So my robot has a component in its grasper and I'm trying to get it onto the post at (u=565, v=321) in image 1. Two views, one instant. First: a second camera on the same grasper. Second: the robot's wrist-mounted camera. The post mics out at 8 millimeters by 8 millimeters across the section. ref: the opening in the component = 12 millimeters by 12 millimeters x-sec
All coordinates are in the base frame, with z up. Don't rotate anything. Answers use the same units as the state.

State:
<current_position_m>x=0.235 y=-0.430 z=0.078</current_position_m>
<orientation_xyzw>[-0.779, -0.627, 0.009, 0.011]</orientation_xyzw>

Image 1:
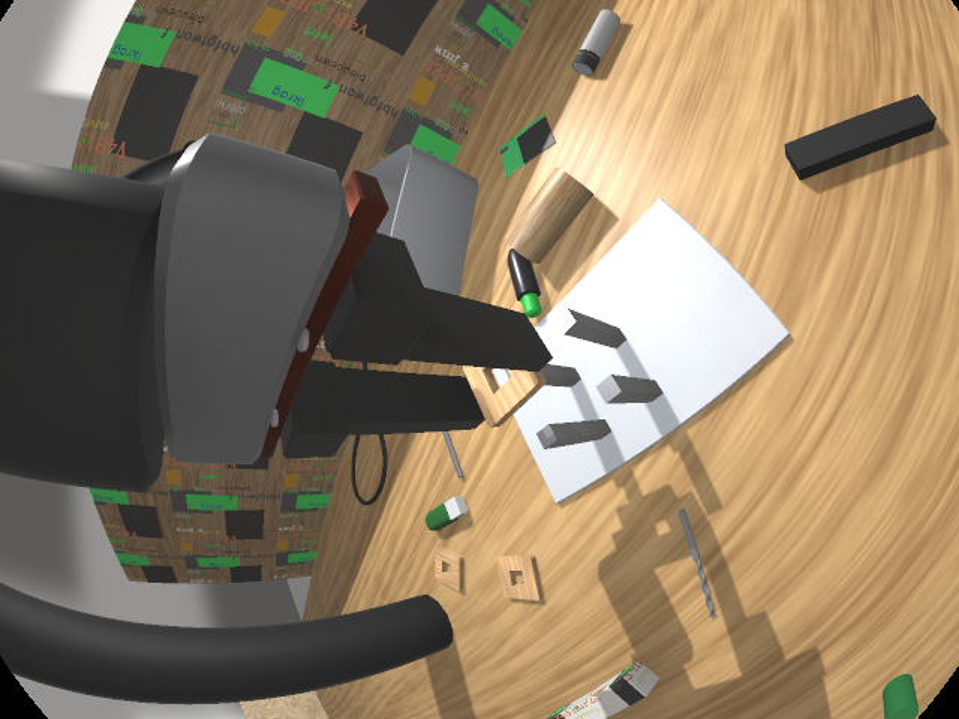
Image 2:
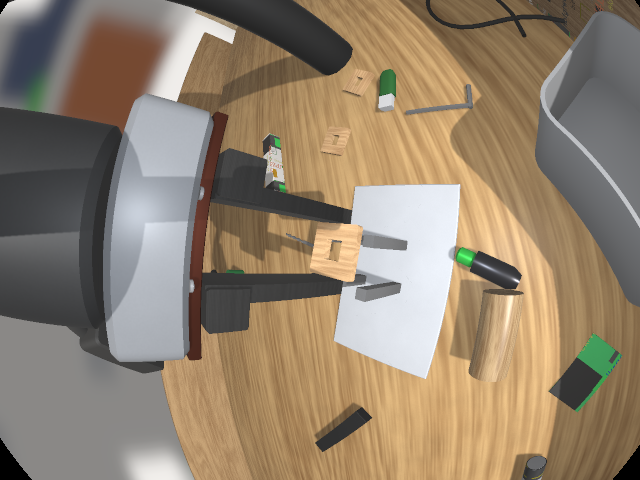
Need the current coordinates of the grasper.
x=0.235 y=-0.430 z=0.078

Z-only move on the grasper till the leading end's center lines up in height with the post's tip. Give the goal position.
x=0.235 y=-0.430 z=0.060
